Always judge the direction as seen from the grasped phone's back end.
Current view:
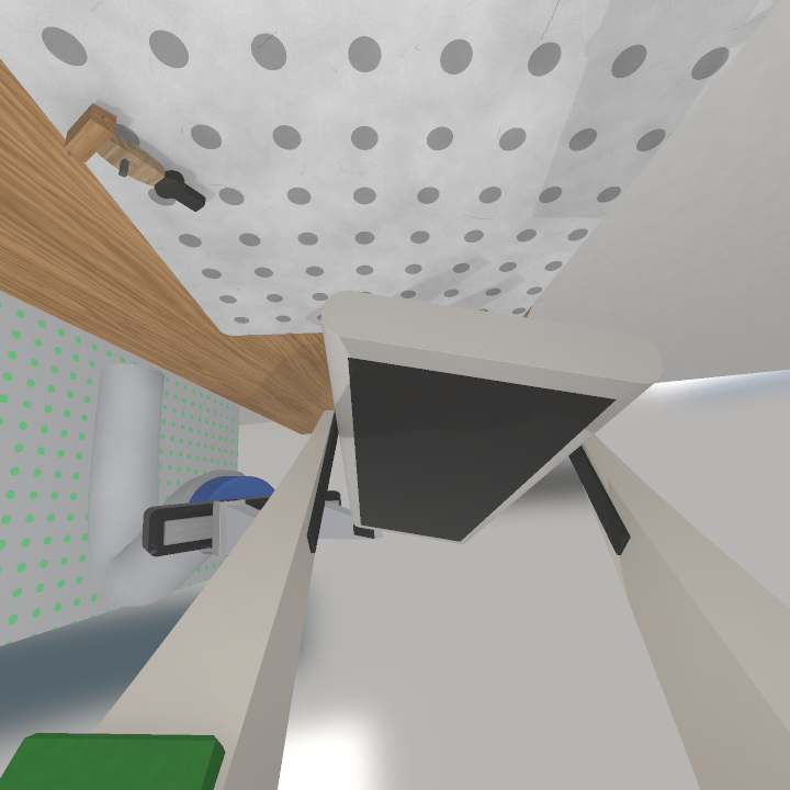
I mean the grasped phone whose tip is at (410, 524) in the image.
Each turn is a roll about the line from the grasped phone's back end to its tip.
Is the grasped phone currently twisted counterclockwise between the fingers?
no

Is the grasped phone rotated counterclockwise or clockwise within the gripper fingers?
clockwise
